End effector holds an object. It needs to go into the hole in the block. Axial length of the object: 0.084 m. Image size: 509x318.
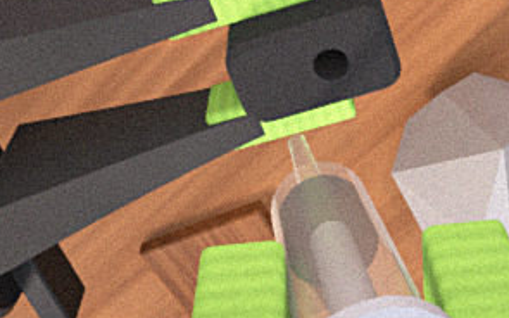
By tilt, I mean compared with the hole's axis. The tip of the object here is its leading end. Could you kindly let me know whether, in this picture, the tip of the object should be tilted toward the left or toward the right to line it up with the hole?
The tip should be tilted toward the right.
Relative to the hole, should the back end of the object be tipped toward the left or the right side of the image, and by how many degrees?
Toward the left side, 7 degrees
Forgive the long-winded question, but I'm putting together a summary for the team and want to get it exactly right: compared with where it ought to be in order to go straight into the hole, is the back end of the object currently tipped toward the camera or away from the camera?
Toward
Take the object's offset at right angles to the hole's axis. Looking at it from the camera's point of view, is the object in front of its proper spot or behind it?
behind
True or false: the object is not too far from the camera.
False
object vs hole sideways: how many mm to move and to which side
7.1 mm, right
